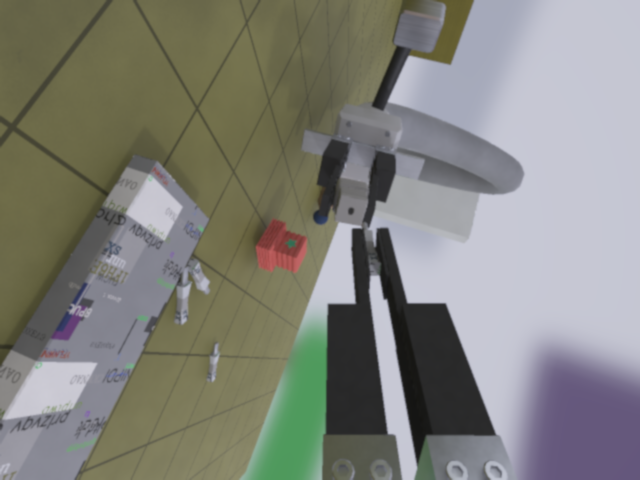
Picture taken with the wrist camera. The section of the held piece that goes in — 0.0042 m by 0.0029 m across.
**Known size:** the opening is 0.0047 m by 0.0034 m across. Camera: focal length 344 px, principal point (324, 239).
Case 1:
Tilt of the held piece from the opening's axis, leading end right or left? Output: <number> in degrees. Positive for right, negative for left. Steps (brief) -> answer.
Leading end at (363, 224)
30 mm back along its center line: (371, 258)
If it were straight, that would be at (368, 256)
The difference has a component of 3.5 px right
At about 2.18 px/mm, that's 3.5 / 2.18 = 1.6 mm
Its back end leans asin(1.6 / 30) = 3° that way, so its leading end points left
So: -3
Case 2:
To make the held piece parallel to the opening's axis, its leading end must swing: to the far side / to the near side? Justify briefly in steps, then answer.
If it were straight, the held piece would be seen about 29° from end-on
It's seen about 33° from end-on
Its back end leans 33 - 29 = 4° to the far side, so its leading end points to the near side
So: far side
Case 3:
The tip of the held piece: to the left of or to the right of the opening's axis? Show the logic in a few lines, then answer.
Leading end at (363, 224), opening at (350, 211)
Gap along the axis ≈ 13.3 mm
Pushed straight in, it lands at (362, 213)
Its miss has a component of 11.2 px right
Scale that way ≈ 1.77 px/mm
Offset = 11.2 / 1.77 = 6.3 mm
So: right
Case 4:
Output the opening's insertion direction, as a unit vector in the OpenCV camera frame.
[0.03, -0.52, 0.85]
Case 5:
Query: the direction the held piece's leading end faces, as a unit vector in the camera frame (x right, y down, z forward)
[-0.03, -0.57, 0.82]
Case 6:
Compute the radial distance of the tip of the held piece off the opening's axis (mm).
6.7 mm
